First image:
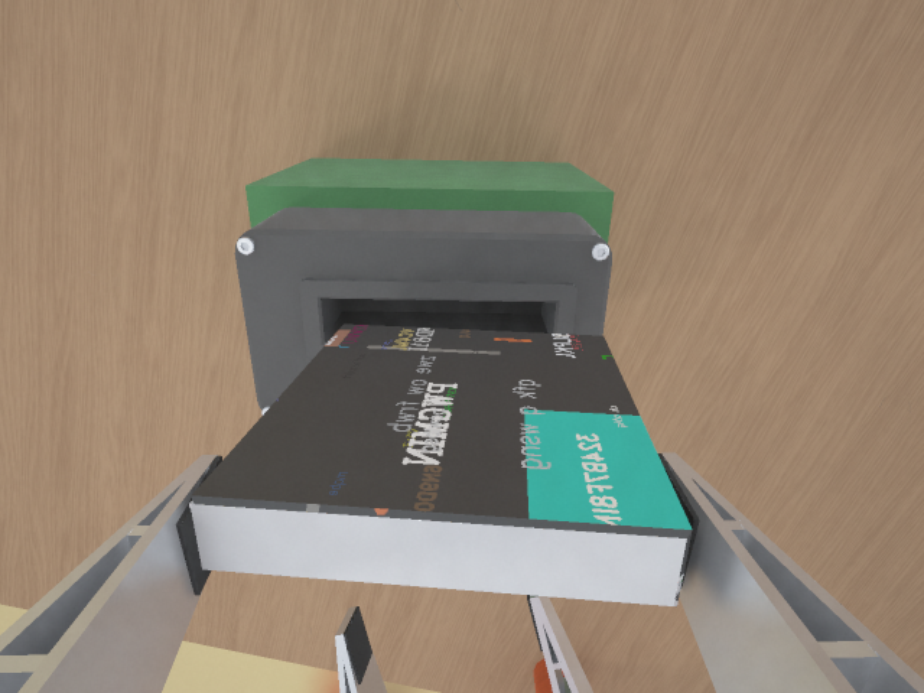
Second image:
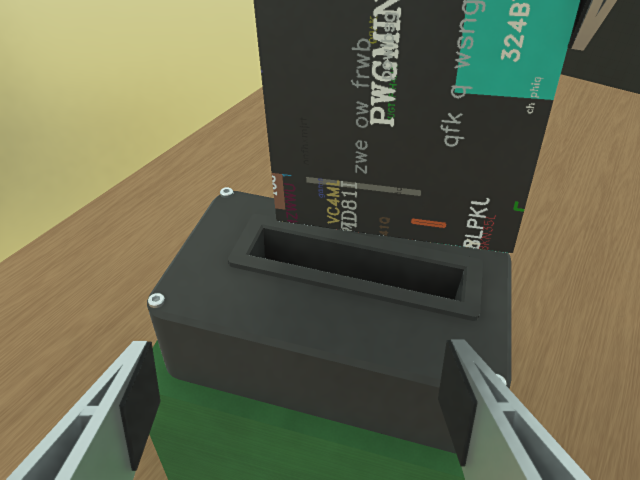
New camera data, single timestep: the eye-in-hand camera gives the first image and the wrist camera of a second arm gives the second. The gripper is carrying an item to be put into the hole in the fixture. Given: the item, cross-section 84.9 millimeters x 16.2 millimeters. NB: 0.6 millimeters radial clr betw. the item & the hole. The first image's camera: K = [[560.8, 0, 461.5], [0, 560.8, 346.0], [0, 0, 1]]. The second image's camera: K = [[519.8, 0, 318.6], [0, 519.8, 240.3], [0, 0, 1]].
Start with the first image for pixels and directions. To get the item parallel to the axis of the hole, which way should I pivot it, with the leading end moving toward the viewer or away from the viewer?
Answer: toward

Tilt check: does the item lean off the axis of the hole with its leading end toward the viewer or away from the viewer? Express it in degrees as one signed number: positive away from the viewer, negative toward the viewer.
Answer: 3.3

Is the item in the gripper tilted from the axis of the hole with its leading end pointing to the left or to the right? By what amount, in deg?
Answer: 4.7 degrees right

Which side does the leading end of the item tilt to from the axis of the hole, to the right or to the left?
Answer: right

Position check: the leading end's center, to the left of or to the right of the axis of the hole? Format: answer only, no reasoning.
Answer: right

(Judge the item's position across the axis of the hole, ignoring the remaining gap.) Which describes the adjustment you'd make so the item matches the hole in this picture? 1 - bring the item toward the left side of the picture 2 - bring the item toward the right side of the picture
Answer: 1

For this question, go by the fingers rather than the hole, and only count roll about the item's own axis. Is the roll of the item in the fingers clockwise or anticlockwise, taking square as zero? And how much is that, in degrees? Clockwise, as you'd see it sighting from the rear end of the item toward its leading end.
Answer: 0.3 degrees clockwise

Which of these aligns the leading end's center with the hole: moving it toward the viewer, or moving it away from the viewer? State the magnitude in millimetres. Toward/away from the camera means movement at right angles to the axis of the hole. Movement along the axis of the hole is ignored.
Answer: 0 mm

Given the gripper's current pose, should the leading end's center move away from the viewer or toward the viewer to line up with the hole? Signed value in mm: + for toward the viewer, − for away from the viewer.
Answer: 0
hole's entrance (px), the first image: [438, 323]
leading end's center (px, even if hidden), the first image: [471, 351]
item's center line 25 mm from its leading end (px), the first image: [465, 382]
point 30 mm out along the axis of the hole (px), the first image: [434, 358]
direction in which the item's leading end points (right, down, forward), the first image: [0.08, -0.35, 0.93]
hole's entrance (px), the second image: [356, 260]
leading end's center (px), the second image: [392, 224]
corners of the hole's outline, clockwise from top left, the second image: [263, 226], [464, 267], [461, 299], [248, 253]
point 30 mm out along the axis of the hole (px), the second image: [362, 203]
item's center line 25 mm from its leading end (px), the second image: [396, 166]
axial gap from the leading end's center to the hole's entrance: 23 mm
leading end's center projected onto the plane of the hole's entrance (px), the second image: [384, 267]
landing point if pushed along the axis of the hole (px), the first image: [470, 325]

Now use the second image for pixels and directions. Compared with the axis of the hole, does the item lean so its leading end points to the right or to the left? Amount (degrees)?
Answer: 4.3 degrees right

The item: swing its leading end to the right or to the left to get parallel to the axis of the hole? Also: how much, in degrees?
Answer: 4.3 degrees left
